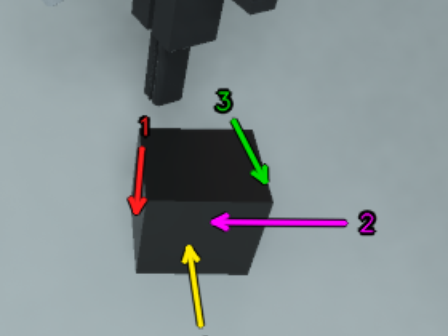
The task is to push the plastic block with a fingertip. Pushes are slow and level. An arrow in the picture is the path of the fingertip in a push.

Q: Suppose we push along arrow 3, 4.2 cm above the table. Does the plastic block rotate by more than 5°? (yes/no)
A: yes
